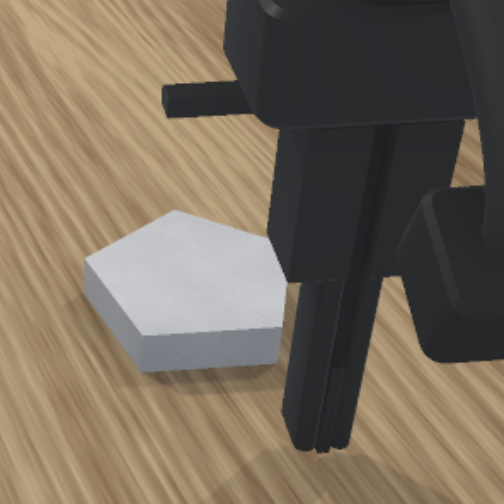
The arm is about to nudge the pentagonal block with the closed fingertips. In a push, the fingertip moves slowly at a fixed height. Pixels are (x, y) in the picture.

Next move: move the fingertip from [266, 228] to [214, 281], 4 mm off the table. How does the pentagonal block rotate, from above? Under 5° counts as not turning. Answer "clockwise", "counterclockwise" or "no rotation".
no rotation
